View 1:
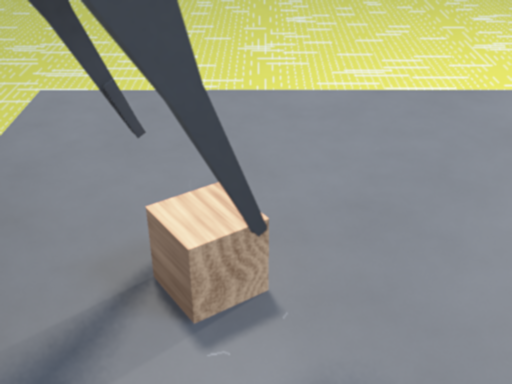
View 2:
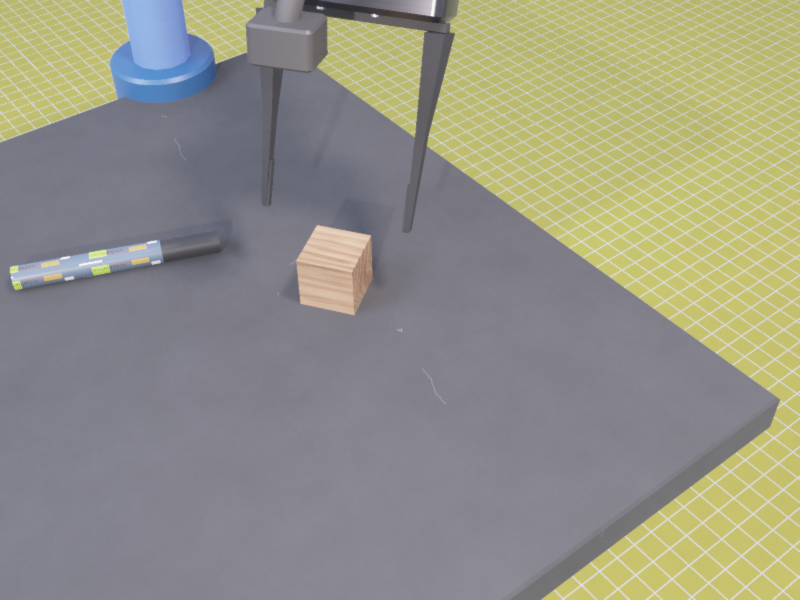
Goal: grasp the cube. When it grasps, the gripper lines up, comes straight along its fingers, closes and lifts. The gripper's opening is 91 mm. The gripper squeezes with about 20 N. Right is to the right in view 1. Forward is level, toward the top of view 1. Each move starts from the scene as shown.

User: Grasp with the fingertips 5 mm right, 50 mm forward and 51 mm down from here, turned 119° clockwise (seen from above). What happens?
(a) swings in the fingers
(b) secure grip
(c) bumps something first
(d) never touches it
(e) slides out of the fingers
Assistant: d

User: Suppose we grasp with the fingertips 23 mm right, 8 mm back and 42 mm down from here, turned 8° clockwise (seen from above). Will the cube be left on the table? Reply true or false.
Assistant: false

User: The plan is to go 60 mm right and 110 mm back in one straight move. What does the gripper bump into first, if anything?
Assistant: Nothing

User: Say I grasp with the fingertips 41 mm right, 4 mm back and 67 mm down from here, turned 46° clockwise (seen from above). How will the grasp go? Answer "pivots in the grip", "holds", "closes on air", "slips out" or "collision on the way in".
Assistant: collision on the way in

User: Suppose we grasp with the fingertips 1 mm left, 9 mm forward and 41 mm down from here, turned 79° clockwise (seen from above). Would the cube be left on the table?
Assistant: No.

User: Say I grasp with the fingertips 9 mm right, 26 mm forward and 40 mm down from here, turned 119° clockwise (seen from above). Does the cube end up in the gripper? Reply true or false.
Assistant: false

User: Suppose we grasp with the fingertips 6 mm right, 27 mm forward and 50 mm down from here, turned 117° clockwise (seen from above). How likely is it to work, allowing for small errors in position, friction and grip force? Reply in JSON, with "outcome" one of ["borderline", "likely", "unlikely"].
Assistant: {"outcome": "unlikely"}
